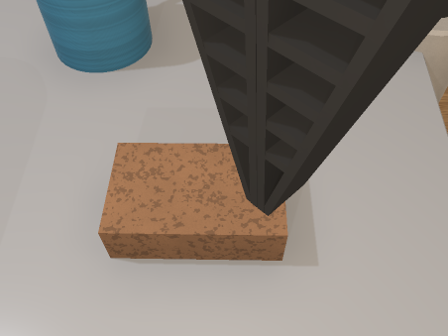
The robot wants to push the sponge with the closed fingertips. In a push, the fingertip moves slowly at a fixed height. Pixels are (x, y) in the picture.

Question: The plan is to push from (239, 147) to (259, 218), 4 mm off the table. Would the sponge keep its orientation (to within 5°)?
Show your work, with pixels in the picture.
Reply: In the picture, it goes mostly down.
The center of mass is at (197, 199). Projected to the push's height, it's at (198, 209).
The push's line passes right of the center of mass.
Pushing down, right of the center of mass, turns it clockwise.
Answer: No.
